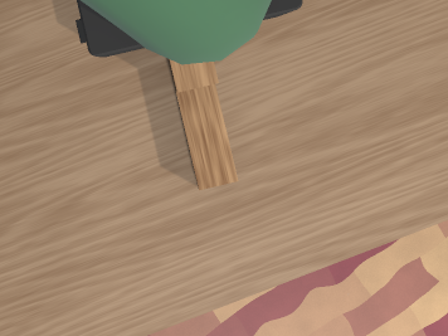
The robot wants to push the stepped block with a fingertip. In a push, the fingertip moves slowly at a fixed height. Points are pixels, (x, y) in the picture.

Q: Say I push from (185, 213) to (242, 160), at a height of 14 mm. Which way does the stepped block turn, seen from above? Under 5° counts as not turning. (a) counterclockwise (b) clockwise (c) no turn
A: a
